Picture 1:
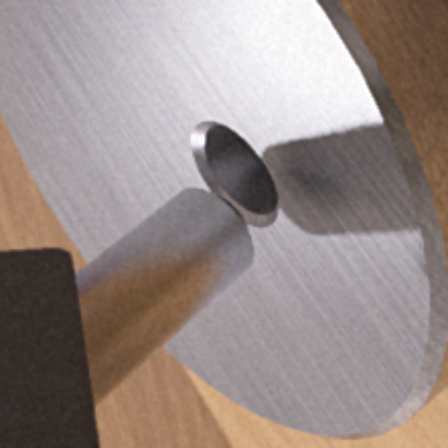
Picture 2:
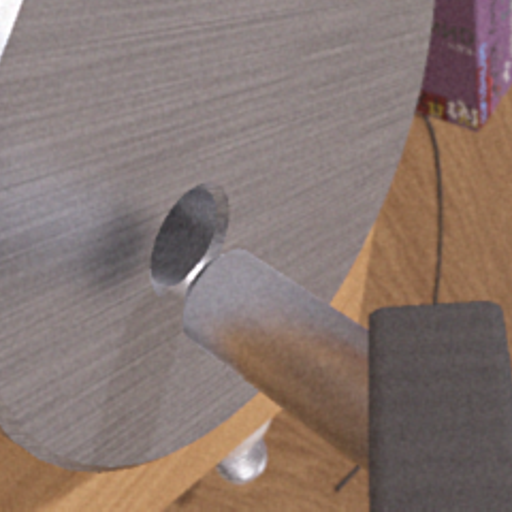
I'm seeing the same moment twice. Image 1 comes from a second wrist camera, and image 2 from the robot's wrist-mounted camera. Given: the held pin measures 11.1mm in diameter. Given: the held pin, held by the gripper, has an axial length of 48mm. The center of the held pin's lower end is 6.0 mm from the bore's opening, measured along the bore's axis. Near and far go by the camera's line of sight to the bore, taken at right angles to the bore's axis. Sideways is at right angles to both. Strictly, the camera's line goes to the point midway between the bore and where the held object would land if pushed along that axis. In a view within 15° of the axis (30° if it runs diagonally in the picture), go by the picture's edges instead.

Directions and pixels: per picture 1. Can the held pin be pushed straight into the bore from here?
Not yet. Swing the held pin's back end 5 degrees up in the image and 6 degrees farther from the camera, pivoting on its tip. Shift the held pin 4.0 mm up in the image and 2.0 mm farther from the camera. Then guide it straight in.
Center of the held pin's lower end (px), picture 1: [224, 221]
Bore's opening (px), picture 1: [232, 173]
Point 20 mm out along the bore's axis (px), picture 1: [106, 252]
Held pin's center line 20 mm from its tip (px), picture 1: [105, 319]
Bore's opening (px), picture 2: [191, 240]
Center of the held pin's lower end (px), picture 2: [207, 286]
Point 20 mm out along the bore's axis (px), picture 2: [332, 303]
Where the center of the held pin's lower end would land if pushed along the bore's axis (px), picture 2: [167, 267]
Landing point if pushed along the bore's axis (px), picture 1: [260, 197]
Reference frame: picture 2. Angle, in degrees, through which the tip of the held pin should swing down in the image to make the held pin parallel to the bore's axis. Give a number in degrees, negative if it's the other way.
8
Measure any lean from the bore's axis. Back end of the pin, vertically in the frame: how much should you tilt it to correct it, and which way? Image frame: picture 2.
8°, up
